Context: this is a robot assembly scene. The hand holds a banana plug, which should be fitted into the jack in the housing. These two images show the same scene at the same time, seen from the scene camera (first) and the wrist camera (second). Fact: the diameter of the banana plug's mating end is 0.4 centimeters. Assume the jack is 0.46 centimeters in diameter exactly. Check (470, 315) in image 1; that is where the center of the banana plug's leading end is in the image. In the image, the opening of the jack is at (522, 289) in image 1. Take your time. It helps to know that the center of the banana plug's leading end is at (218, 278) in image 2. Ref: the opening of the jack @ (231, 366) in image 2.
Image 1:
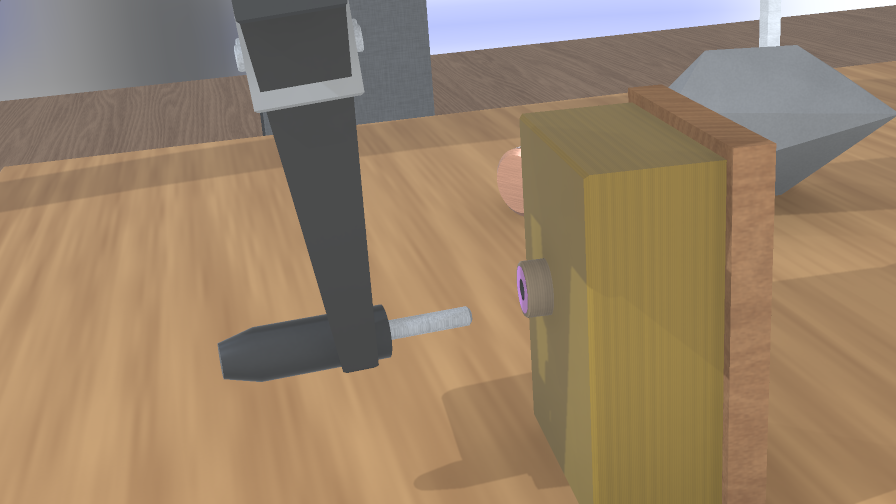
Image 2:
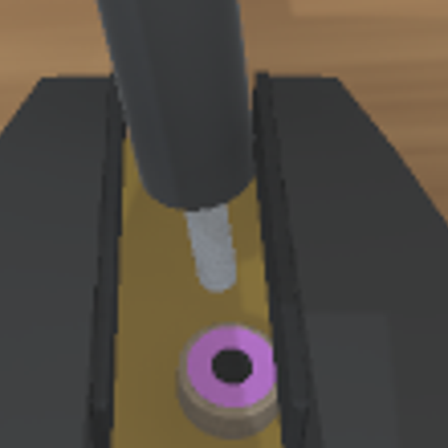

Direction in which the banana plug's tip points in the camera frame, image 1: [0.95, -0.16, 0.26]
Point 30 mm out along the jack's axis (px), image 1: (378, 307)
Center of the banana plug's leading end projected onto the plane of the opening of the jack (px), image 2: (214, 338)

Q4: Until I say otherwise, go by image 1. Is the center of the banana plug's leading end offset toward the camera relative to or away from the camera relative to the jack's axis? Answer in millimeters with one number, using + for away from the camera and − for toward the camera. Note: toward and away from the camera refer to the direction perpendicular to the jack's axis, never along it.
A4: -0.3

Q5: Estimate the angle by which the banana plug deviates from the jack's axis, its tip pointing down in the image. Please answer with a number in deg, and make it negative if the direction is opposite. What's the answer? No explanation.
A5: -3

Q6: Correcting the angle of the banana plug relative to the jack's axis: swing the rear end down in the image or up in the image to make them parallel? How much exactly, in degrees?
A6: Up, 3 degrees
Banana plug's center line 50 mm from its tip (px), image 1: (225, 360)
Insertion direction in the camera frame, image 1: [0.98, -0.12, 0.13]
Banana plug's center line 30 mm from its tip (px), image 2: (180, 68)
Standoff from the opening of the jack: 11.5 mm
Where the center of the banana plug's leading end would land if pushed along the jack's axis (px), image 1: (524, 308)
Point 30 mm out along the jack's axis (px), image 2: (247, 188)

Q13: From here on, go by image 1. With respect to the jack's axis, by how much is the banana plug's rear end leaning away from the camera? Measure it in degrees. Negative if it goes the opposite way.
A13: -8

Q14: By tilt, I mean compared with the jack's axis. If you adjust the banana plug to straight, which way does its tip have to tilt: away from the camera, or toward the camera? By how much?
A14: Toward the camera, 8 degrees
